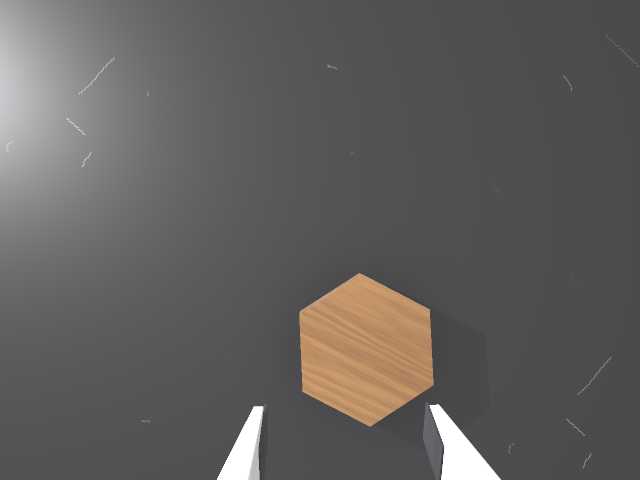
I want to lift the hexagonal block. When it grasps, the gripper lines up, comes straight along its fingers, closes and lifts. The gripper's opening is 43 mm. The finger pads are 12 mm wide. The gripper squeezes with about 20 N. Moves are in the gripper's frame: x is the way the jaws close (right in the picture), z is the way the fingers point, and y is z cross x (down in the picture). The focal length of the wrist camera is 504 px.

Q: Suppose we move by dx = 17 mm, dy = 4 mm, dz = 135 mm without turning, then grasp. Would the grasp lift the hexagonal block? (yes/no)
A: no

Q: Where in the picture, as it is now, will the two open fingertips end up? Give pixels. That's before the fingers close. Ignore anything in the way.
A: (319, 260) and (400, 260)

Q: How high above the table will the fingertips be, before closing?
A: 15 mm
